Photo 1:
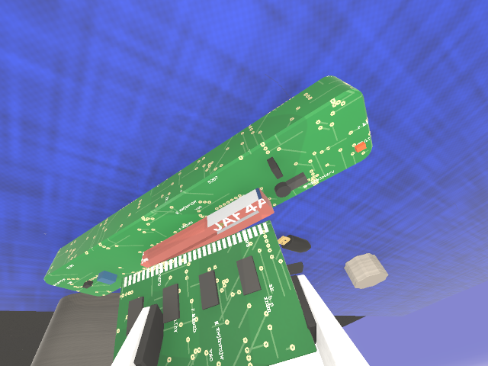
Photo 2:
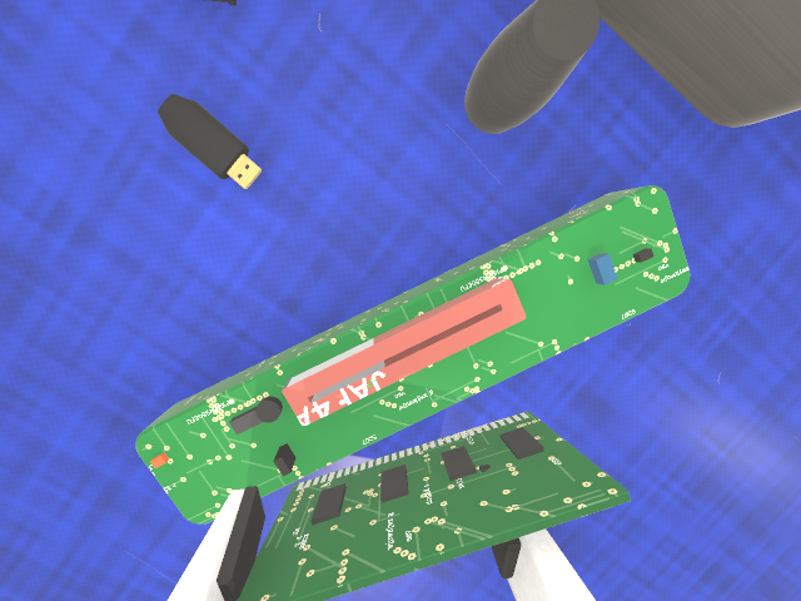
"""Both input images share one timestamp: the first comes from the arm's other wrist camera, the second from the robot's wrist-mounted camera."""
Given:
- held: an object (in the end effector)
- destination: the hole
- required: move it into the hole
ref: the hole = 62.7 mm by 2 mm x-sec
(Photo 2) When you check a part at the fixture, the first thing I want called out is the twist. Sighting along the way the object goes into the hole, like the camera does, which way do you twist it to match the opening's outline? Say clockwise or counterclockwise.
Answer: counterclockwise
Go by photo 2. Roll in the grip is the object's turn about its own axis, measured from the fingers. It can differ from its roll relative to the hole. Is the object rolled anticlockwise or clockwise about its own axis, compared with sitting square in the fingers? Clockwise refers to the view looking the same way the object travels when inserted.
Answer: Anticlockwise
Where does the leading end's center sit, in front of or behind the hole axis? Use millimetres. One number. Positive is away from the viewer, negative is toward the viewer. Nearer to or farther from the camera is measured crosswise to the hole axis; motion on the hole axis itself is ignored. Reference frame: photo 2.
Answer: 19.2
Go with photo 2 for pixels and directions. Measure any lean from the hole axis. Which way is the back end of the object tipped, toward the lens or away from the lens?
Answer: Toward the lens
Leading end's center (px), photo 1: [193, 250]
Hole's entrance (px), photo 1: [204, 239]
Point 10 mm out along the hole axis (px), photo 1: [205, 258]
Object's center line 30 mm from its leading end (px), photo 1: [202, 349]
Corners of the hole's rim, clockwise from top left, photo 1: [157, 263], [256, 210], [258, 212], [159, 264]
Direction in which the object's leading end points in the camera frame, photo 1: [-0.24, -0.76, 0.60]
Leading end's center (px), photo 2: [413, 449]
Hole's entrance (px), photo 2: [405, 353]
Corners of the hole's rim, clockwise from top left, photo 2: [309, 396], [498, 304], [501, 310], [312, 402]
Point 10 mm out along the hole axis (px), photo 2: [409, 366]
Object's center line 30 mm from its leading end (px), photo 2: [425, 527]
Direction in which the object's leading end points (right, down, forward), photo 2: [-0.03, 0.00, 1.00]
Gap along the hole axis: 17.2 mm
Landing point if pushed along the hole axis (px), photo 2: [406, 415]
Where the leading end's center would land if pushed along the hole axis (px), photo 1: [193, 215]
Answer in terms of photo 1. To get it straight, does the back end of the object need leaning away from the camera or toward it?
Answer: Toward the camera
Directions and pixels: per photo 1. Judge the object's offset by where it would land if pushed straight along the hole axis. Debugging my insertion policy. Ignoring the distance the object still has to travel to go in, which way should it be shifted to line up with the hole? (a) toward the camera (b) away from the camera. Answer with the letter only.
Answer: b
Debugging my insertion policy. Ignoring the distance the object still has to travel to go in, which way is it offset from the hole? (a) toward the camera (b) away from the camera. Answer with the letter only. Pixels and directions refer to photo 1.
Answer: a
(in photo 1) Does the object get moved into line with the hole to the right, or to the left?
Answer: right
